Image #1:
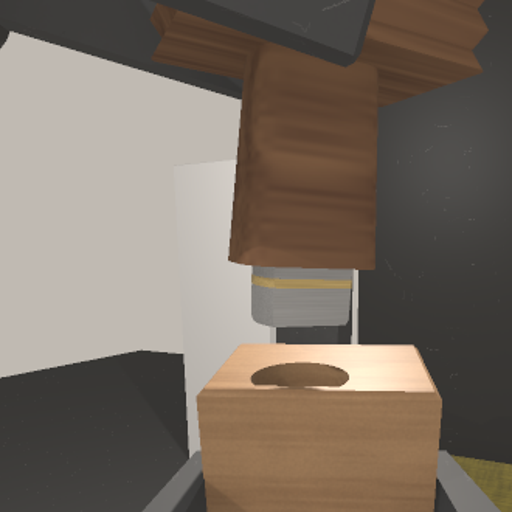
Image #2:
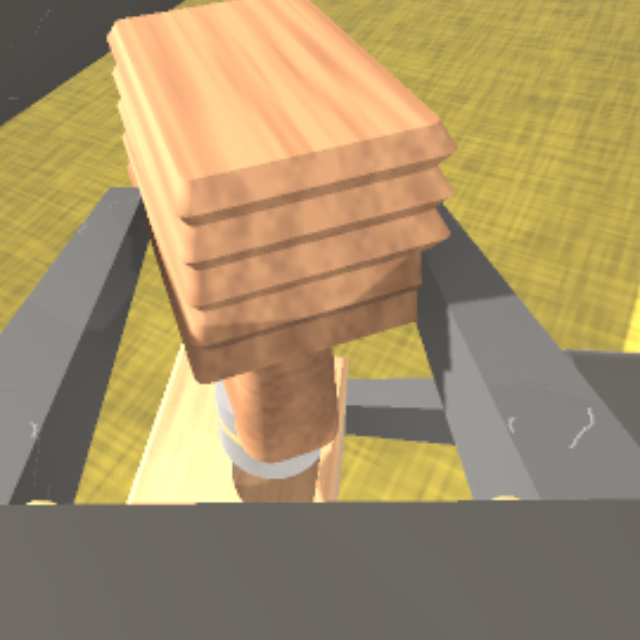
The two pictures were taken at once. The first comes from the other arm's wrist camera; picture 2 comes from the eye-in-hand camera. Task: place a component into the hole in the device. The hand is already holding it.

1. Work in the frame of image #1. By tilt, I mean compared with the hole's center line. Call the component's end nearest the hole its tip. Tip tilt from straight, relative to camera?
2.1° toward the camera.
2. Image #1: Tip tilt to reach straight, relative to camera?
2.1° away from the camera.
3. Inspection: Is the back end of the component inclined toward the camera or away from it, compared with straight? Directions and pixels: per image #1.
The back end is inclined 2.1° away from the camera.
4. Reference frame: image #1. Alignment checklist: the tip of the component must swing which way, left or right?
right
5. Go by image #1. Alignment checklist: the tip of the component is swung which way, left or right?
left
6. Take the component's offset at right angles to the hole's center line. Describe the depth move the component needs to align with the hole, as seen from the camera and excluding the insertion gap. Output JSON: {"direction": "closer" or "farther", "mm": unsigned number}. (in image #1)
{"direction": "closer", "mm": 2}
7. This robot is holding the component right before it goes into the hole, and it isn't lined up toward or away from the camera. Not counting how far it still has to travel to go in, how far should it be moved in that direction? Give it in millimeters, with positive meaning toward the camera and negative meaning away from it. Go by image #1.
+2 mm
